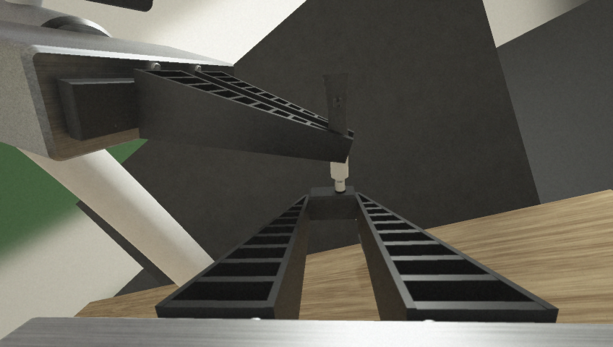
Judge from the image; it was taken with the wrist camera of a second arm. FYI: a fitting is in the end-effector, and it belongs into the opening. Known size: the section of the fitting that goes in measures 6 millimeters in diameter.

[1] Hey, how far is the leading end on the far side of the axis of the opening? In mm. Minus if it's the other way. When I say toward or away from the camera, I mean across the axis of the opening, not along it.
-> -0.3

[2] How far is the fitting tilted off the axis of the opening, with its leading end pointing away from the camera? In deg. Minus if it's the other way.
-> 0

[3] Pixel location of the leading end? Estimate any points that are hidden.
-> (340, 189)

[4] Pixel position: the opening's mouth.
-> (340, 191)

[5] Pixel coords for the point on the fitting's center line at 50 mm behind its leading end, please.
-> (336, 105)

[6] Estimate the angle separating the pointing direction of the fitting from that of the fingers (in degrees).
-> 71°

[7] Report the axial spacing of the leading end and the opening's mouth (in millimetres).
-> 1.3 mm

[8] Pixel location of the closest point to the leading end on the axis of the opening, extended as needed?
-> (340, 189)

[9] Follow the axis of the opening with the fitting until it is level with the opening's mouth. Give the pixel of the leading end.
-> (340, 191)

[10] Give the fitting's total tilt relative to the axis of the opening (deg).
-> 0°
